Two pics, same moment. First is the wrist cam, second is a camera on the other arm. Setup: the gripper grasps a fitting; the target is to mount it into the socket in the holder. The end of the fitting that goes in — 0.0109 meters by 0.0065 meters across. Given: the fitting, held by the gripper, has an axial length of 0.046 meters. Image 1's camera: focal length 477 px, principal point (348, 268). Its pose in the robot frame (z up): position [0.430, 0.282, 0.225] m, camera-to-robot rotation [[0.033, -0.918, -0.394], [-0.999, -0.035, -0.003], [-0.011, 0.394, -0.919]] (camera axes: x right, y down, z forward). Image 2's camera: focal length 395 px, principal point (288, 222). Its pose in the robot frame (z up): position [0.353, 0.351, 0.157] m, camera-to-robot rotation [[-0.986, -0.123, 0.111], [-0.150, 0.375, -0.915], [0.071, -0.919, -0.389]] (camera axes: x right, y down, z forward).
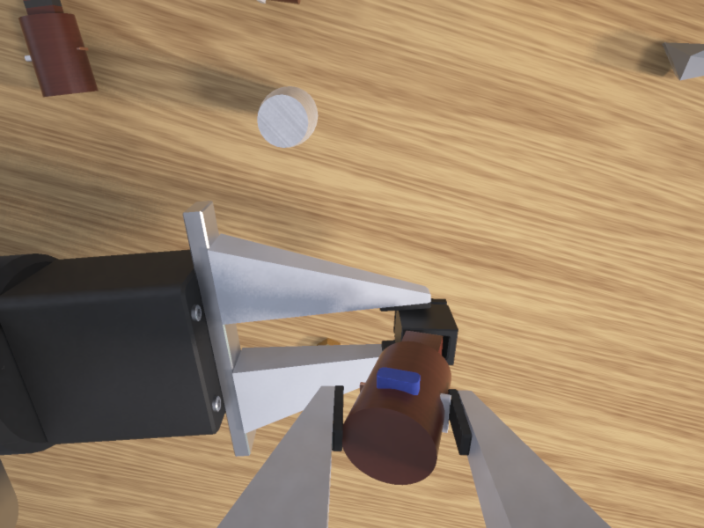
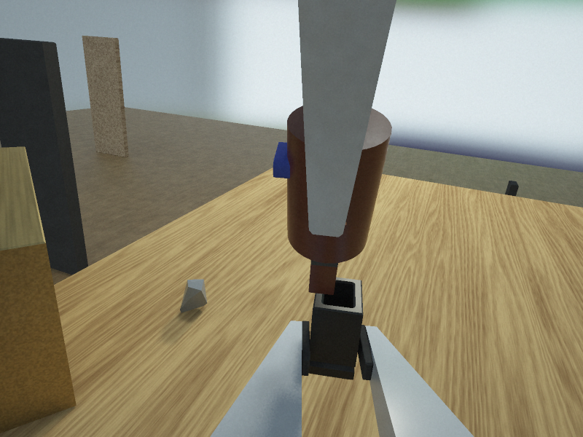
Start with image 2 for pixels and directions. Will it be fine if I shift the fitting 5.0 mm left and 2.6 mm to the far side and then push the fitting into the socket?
Not yet. That move goes the wrong way. Tilt the fitting's rear end 18° to the far side, pivoting on its tip. Turn it 3° clockwise, as seen from its rear end. Shift the fitting 5.0 mm right and 2.6 mm to the far side. Then slide it straight in.

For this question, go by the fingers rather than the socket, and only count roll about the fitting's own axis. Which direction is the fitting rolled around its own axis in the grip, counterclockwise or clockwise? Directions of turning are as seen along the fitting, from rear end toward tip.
Counterclockwise
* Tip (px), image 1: (424, 342)
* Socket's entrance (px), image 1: (428, 347)
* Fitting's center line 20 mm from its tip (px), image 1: (410, 380)
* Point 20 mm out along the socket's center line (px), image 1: (439, 386)
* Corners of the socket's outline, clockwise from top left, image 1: (409, 335), (449, 337), (446, 359), (407, 357)
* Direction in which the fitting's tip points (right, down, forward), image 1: [0.31, -0.36, 0.88]
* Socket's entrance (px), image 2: (339, 292)
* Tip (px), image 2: (322, 278)
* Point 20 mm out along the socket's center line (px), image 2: (346, 227)
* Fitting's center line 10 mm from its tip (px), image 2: (324, 252)
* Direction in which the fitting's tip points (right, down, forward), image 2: [-0.02, 0.76, 0.65]
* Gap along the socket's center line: 5.3 mm
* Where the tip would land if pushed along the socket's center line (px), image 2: (320, 295)
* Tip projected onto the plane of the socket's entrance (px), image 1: (421, 333)
